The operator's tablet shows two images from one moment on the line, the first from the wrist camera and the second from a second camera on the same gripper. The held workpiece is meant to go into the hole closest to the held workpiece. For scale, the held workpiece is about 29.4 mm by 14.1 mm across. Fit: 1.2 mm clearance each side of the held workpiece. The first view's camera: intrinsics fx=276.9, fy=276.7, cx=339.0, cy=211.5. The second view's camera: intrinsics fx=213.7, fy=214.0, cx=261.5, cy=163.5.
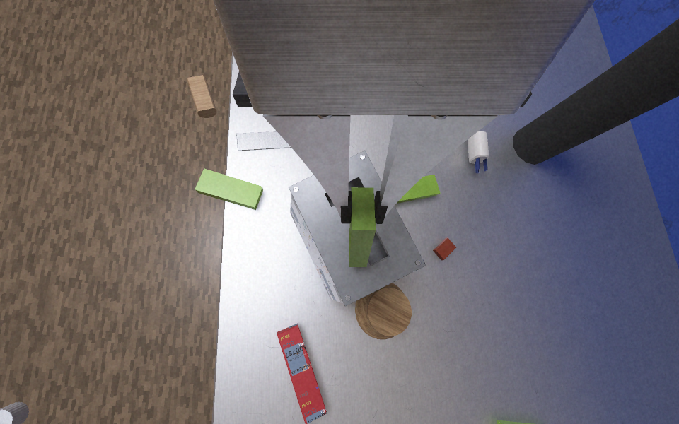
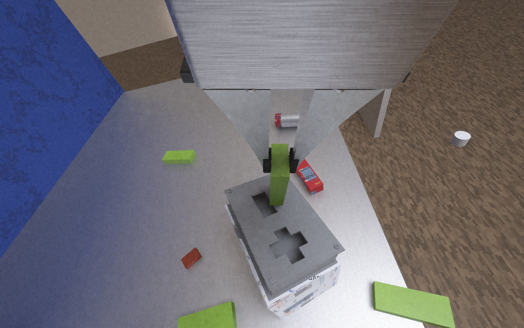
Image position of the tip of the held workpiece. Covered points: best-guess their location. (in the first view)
(357, 250)

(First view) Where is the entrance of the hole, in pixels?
(371, 244)

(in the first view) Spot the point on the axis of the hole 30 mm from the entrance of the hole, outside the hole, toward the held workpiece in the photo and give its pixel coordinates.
(375, 243)

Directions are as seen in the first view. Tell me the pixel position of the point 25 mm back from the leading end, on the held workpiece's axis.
(359, 239)

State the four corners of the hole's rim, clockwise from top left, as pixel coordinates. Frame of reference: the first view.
(355, 232), (371, 224), (388, 256), (371, 264)

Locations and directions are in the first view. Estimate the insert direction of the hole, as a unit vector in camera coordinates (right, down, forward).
[0.02, 0.14, 0.99]

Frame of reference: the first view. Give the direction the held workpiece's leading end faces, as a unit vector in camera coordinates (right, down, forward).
[0.02, 0.46, 0.89]

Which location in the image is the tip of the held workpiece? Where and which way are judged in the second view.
(275, 192)

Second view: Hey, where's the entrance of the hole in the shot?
(264, 203)

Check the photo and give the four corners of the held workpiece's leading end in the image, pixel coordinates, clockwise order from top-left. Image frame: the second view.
(269, 180), (282, 180), (282, 205), (269, 205)

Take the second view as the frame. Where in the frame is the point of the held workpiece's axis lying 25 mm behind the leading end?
(277, 183)

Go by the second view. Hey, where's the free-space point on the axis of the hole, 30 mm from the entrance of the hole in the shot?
(264, 185)

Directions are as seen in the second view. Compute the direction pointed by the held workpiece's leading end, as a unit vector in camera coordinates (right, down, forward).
[0.02, 0.46, 0.89]

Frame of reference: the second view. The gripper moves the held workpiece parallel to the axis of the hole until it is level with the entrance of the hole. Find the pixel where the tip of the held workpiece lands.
(275, 199)

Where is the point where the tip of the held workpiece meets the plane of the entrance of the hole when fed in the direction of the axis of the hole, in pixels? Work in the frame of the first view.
(357, 250)

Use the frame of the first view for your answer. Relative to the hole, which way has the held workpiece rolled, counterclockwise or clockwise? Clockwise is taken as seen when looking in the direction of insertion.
Clockwise

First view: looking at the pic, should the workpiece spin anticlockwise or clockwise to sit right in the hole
anticlockwise

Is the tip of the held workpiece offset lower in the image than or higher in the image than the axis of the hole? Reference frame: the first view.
Lower

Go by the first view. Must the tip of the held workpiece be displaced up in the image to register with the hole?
Yes

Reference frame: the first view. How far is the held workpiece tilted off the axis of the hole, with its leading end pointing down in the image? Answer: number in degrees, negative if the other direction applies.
19

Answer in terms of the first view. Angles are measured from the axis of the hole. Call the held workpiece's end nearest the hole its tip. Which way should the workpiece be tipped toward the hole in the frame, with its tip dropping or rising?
rising

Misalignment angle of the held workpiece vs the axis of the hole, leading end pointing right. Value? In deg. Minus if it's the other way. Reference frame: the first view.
0

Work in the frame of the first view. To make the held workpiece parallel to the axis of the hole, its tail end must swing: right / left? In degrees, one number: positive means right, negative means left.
0

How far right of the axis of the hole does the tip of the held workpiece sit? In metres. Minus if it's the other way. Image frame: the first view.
-0.0130

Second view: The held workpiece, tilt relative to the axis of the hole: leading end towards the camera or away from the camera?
Away

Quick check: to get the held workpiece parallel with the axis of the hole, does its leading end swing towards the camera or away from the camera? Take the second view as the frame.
Towards
